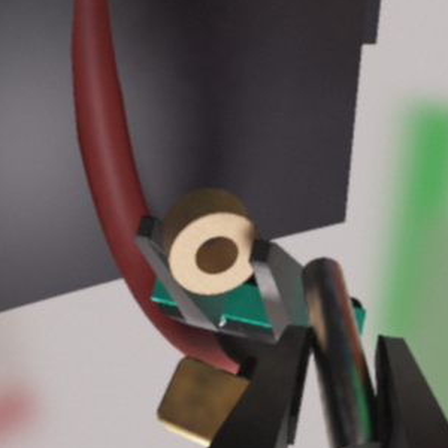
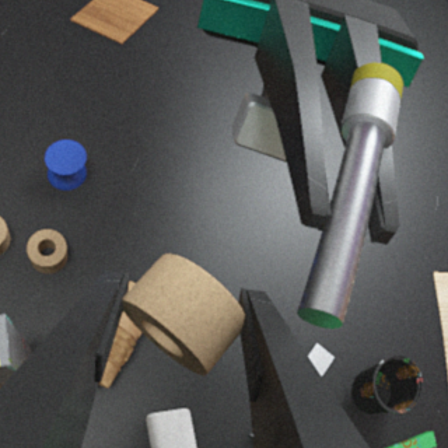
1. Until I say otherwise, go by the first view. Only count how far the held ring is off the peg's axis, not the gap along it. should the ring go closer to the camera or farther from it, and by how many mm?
farther from the camera, 5.7 mm
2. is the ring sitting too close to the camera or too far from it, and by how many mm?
too close to the camera, 5.7 mm
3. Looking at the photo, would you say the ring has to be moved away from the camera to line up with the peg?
Yes
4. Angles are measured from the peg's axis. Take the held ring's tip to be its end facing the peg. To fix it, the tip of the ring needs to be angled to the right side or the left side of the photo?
It needs to be angled to the left side.
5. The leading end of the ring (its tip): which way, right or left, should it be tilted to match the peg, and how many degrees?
Left, 16.9°
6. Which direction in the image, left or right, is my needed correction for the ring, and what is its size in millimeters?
Right, 28.9 mm
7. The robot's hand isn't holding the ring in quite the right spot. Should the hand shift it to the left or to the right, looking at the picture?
It should shift it to the right.
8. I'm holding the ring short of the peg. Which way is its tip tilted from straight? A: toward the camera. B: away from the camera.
B
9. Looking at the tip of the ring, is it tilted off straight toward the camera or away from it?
Away
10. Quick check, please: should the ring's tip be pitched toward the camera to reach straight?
Yes
